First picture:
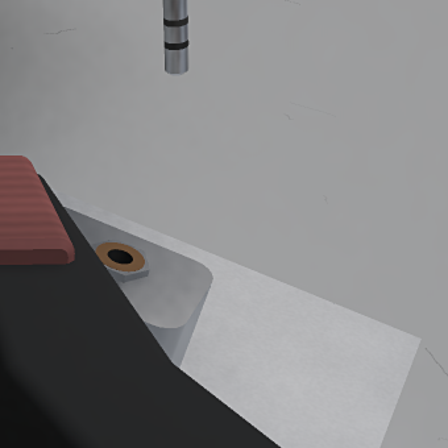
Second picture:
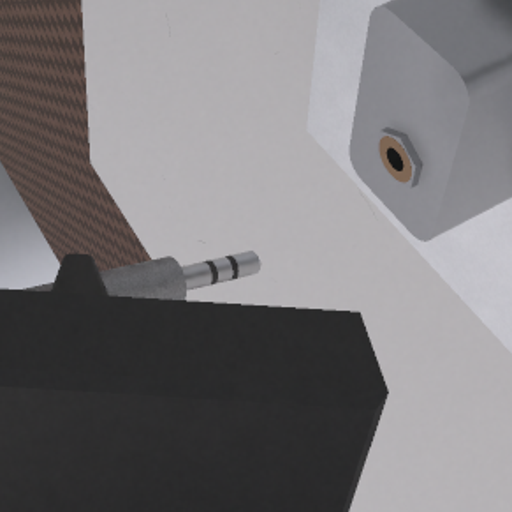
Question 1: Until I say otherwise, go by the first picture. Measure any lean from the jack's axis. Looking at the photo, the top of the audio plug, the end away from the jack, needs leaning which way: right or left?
right

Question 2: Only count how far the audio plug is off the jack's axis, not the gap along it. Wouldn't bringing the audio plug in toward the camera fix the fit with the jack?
Yes

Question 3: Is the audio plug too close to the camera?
No.
